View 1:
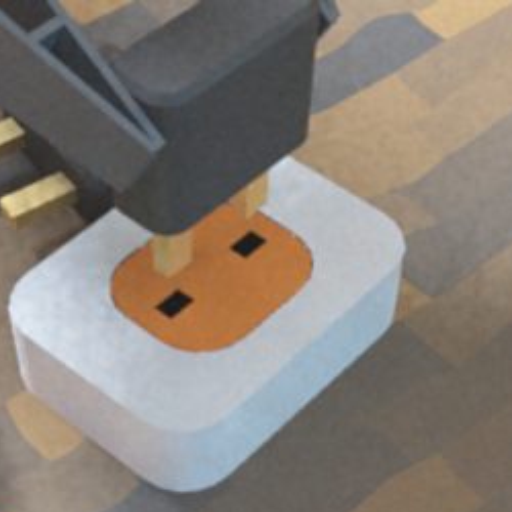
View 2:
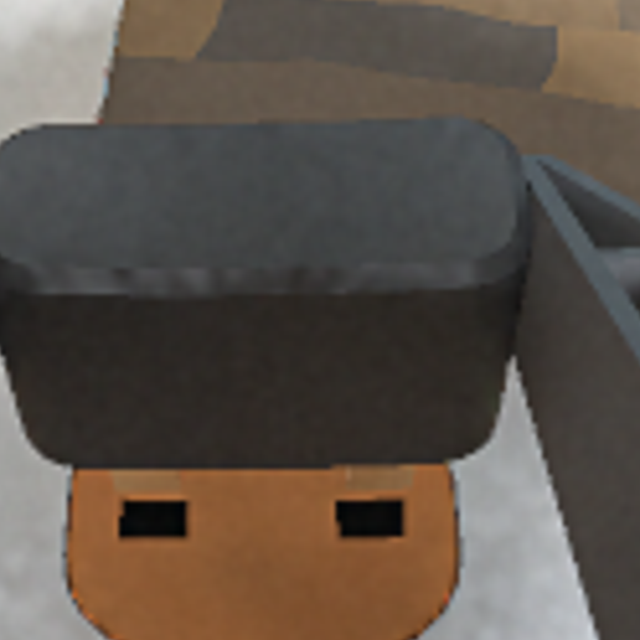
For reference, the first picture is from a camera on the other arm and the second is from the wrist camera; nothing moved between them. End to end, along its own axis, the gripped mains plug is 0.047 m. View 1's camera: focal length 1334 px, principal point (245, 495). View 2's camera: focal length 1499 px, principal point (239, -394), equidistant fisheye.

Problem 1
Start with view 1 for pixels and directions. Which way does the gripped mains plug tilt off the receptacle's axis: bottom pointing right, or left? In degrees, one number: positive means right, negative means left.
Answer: -1
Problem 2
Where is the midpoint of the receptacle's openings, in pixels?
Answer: (212, 273)
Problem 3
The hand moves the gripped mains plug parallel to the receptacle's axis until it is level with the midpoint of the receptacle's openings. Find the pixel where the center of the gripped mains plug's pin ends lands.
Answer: (211, 273)
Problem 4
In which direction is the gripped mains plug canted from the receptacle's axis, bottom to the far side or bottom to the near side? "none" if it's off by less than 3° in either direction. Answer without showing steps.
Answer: none
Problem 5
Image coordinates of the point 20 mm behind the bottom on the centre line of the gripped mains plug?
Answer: (213, 155)
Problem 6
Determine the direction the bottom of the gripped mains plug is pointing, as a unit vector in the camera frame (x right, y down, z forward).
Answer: [-0.04, 0.58, 0.81]
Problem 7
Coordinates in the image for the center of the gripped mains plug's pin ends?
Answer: (211, 236)
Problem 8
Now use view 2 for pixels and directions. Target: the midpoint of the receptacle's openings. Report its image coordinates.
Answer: (262, 520)
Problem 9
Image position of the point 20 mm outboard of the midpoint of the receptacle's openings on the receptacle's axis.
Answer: (263, 431)
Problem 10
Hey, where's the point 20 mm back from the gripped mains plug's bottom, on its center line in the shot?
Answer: (259, 376)
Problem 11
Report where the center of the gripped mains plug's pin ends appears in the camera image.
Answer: (264, 477)
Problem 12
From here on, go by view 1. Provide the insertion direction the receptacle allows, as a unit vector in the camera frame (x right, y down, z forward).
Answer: [-0.02, 0.57, 0.82]
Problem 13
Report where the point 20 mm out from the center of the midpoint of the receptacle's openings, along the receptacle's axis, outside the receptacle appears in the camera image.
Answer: (211, 198)
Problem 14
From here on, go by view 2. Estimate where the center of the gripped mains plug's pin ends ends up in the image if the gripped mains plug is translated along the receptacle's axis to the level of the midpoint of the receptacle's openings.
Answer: (263, 520)
